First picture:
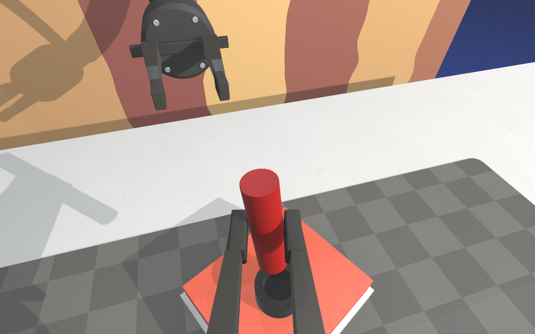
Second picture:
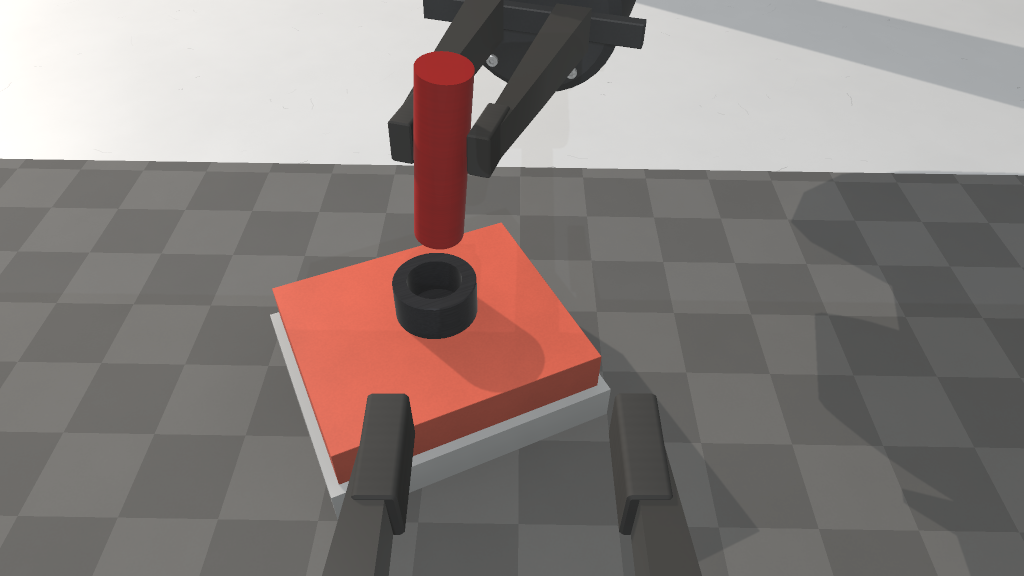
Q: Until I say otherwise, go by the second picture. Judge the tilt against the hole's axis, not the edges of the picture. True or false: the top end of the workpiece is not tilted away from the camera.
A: True
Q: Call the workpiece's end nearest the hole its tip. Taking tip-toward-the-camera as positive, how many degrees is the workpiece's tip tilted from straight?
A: -5.6 degrees
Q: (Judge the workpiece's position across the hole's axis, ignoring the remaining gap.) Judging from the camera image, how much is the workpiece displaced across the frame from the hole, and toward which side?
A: 2.9 mm toward the right
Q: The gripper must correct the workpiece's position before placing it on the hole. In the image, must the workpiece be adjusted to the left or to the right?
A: To the left
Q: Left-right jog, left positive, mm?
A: 2.9 mm
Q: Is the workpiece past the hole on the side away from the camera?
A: No
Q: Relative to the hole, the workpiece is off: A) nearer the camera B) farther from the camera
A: A
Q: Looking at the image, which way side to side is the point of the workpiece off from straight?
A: Left
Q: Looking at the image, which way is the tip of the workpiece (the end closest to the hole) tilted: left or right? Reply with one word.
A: left
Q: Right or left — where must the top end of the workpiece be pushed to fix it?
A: It must be pushed to the left.
